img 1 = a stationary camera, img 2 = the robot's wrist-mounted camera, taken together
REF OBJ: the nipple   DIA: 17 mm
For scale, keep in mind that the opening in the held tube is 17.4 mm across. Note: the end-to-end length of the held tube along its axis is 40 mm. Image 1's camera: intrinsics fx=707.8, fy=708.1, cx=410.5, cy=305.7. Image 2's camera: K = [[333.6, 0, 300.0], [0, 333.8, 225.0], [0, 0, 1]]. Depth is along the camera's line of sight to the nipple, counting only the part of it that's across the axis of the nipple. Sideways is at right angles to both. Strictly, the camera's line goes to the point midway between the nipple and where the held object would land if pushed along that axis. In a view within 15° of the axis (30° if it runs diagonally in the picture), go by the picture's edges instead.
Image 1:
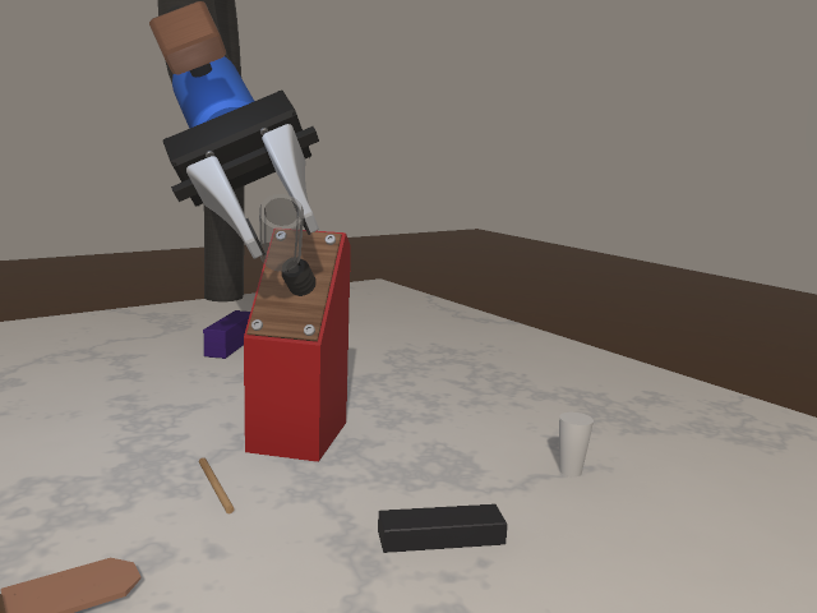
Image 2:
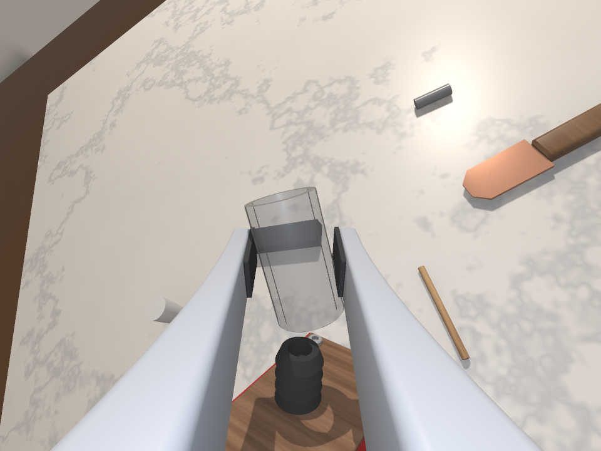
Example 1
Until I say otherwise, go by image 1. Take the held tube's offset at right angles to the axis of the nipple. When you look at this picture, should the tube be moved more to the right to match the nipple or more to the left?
right

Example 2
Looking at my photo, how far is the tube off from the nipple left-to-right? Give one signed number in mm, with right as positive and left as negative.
-2.9 mm

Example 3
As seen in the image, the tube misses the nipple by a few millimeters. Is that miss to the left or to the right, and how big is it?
To the left, 2.9 mm

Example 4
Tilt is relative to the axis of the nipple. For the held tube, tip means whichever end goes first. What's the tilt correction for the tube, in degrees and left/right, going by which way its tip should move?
16° right

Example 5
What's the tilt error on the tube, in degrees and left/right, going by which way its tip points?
16° left

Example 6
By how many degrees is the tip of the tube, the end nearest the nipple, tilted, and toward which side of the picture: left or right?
16° to the left
